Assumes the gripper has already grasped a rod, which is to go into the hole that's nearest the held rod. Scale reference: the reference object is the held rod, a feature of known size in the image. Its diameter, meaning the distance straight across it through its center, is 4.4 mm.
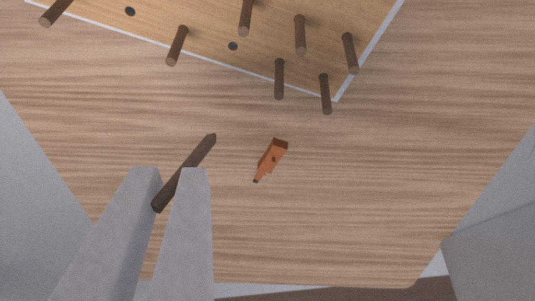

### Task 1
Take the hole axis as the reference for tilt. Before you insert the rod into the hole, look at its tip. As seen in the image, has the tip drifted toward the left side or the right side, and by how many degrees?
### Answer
The right side, 23.1 degrees
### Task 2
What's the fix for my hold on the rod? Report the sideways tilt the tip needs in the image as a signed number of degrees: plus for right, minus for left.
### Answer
-23.1°
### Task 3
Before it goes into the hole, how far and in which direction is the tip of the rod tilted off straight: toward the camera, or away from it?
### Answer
7.8° toward the camera
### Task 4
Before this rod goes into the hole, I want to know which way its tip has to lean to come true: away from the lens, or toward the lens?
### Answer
Away from the lens
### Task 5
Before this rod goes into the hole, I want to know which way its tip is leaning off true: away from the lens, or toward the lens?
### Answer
Toward the lens
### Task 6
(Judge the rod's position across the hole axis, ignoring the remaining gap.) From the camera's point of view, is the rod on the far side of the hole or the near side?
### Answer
The near side
